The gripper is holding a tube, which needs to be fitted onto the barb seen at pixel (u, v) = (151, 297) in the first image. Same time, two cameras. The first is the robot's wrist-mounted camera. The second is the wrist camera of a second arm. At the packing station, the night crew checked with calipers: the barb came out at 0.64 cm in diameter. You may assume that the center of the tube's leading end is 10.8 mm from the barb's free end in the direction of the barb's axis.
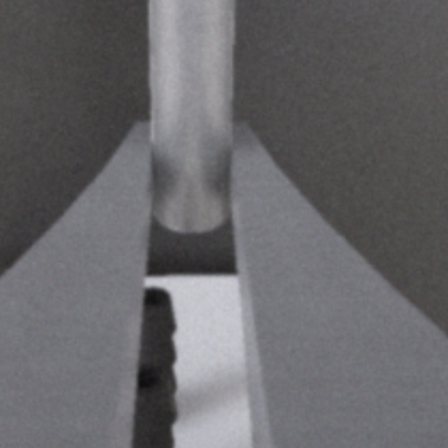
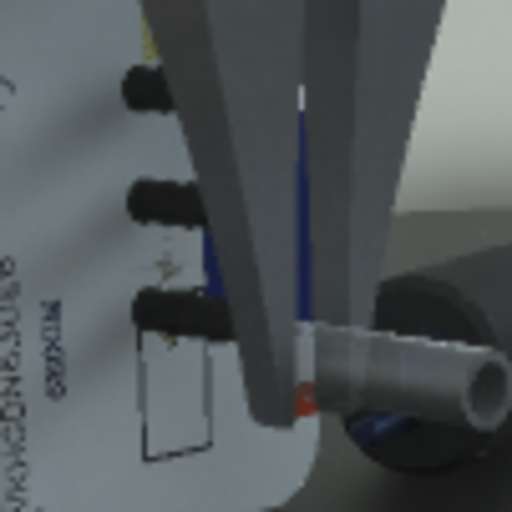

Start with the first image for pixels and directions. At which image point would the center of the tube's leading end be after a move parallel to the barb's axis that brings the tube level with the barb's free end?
[191, 287]
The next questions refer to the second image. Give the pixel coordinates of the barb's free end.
[240, 323]
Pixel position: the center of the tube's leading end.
[269, 353]
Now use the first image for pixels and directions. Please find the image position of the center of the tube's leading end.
[191, 213]
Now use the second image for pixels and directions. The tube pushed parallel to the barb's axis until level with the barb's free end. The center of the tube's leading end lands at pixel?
[213, 344]
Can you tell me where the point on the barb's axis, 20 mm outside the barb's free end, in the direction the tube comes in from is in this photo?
[347, 339]
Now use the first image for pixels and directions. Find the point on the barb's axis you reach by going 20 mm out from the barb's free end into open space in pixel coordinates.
[148, 154]
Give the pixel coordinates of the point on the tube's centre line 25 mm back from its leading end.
[191, 18]
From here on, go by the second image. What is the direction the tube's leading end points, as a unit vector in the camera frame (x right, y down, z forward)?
[-0.69, -0.24, 0.69]
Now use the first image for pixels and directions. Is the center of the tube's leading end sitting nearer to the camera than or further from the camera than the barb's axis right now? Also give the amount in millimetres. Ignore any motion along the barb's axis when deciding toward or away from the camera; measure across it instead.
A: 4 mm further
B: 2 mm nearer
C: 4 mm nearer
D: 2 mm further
D
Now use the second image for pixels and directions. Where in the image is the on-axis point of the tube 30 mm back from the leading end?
[442, 382]
